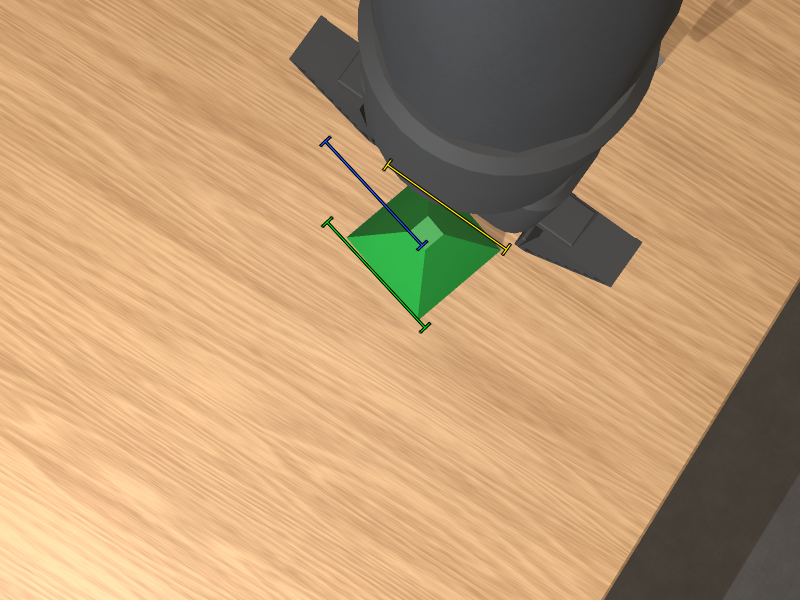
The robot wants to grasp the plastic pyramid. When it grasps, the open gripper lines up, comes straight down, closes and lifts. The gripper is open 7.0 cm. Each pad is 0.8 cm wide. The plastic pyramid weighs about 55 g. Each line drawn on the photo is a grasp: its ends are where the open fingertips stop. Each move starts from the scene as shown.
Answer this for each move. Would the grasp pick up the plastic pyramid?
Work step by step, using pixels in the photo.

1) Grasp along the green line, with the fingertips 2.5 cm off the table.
Open fingertips: (327, 222) and (425, 327)
Way in: clear.
Between the pads: nothing. They close 0.9 cm to the side of it.
Answer: No

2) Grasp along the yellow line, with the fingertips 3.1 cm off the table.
Open fingertips: (387, 164) and (506, 249)
Way in: clear.
The fingers overlap it by 0.2 cm from their tips.
They meet a corner or a slope.
That's too steep for friction to hold.
Answer: No
